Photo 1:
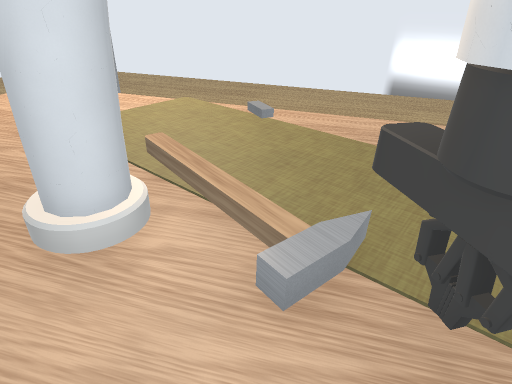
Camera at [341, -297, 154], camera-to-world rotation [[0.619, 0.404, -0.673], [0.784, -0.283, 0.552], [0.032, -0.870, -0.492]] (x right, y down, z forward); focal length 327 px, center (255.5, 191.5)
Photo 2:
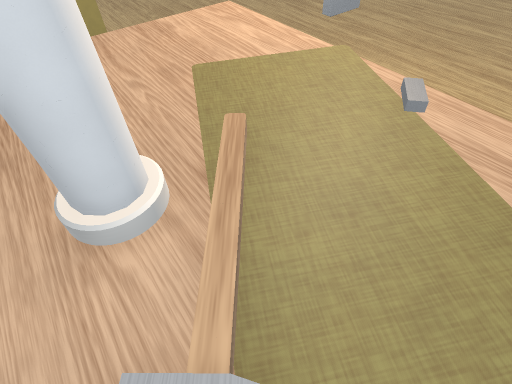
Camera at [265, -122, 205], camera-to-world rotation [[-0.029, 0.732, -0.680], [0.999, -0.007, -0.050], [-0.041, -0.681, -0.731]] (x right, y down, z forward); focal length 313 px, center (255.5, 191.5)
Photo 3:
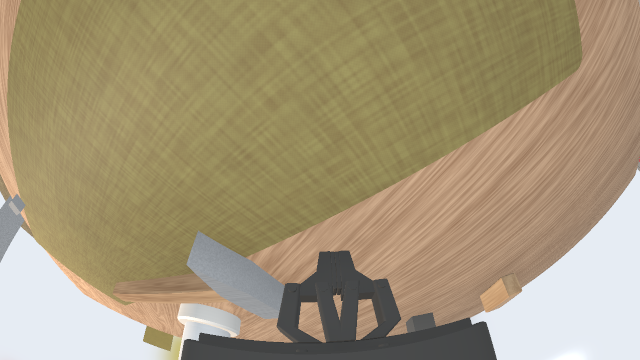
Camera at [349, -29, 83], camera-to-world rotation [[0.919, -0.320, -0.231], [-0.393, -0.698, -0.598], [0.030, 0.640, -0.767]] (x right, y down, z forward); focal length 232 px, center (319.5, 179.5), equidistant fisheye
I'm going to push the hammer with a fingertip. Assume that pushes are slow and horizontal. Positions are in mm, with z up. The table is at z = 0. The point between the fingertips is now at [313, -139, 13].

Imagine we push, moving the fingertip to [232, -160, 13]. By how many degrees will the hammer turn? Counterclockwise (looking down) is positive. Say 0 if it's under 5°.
0

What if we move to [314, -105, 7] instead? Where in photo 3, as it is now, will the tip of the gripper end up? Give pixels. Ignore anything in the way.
[311, 212]
